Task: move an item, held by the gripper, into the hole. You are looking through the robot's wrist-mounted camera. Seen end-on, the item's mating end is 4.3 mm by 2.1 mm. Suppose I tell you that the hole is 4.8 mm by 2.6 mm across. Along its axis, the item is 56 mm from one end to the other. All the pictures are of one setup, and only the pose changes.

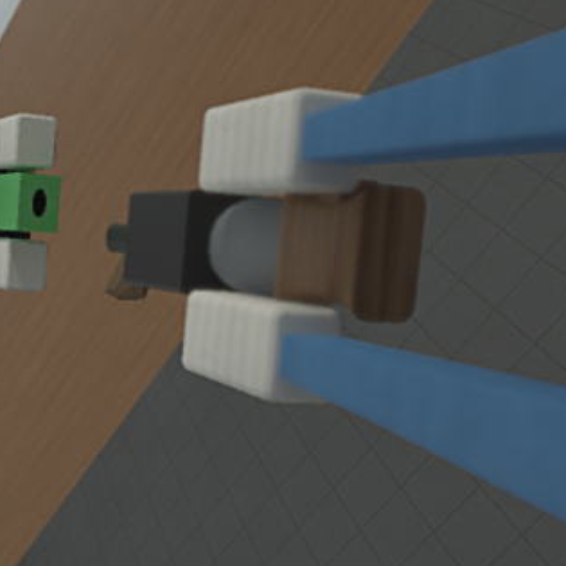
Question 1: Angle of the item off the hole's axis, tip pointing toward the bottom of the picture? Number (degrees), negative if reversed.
0
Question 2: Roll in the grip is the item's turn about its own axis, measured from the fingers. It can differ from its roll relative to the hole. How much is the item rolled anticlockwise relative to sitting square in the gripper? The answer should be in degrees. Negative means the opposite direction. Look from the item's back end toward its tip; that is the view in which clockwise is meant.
0
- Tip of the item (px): [111, 237]
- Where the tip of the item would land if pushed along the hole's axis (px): [60, 234]

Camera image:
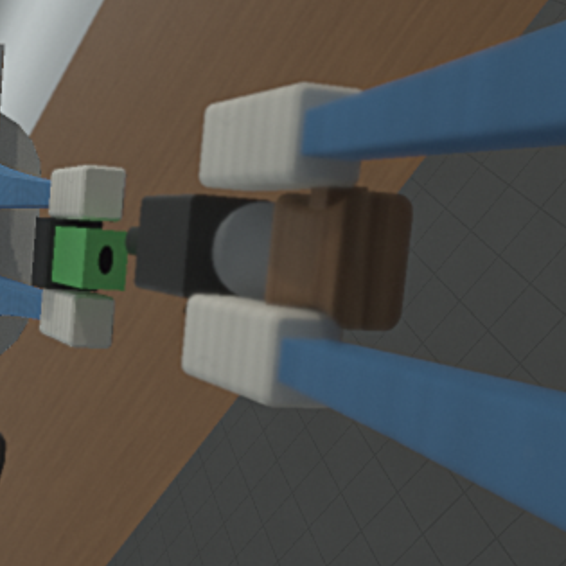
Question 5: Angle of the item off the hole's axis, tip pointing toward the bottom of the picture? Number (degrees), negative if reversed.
0
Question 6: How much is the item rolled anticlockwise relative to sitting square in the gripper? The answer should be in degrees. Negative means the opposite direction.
0
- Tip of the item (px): [131, 240]
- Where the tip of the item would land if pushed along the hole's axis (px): [108, 238]

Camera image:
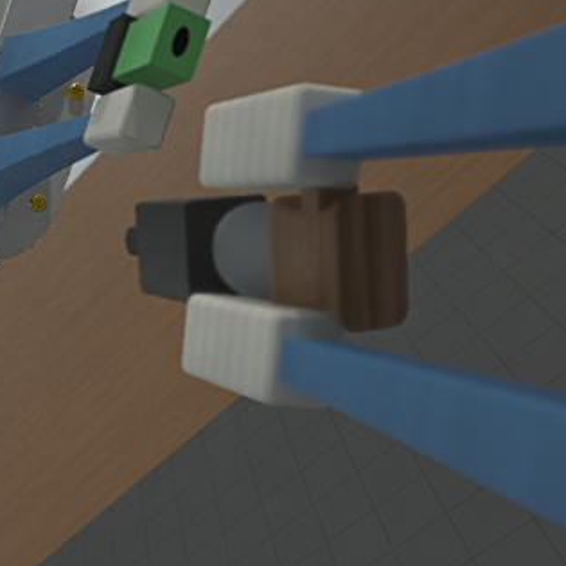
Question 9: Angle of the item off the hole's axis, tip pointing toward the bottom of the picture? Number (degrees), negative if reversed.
-1
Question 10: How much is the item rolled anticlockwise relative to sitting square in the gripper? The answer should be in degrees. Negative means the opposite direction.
9
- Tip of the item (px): [131, 240]
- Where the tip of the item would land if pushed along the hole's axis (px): [124, 240]

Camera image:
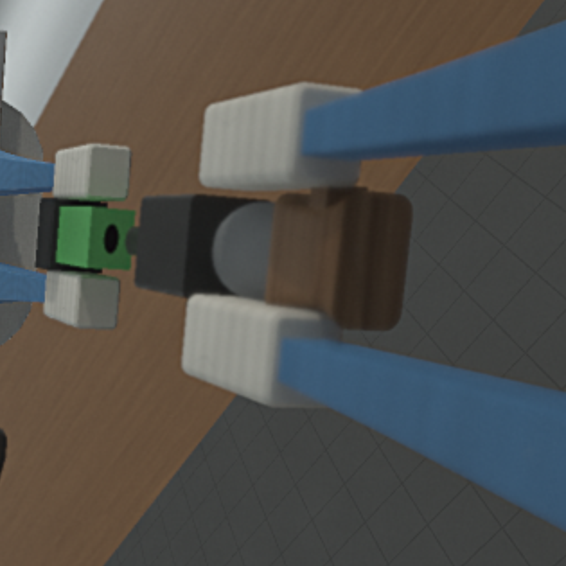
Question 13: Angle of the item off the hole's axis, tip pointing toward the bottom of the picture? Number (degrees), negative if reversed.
0
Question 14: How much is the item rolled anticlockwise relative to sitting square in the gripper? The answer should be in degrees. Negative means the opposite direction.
0
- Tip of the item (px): [131, 240]
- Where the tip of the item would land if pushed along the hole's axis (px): [111, 238]

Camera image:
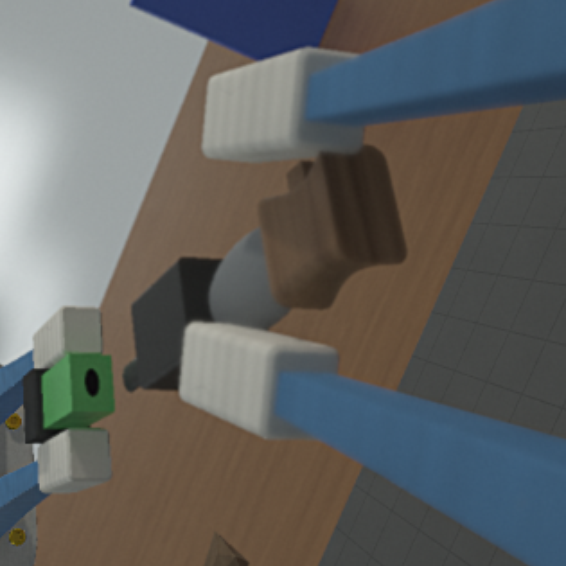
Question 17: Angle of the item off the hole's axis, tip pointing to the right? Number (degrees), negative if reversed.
-1
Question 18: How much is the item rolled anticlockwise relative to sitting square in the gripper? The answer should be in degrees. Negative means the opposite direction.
0
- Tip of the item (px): [128, 379]
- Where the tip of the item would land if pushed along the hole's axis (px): [95, 399]
